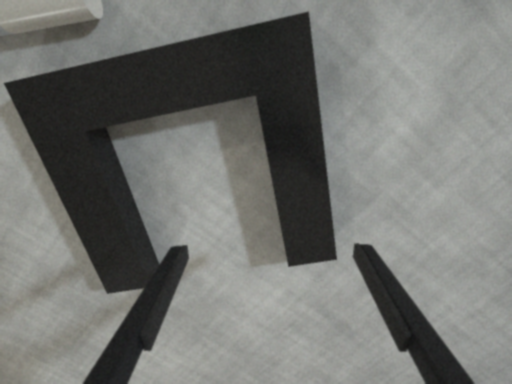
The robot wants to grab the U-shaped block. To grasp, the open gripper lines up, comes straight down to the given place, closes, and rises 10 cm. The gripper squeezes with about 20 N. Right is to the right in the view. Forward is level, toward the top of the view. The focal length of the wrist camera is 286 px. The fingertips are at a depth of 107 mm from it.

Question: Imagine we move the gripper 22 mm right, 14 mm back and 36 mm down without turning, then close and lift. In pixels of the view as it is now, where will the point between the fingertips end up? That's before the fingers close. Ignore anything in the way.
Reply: (311, 233)

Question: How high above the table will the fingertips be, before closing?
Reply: 24 mm

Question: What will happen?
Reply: The fingers miss it, and close on air.
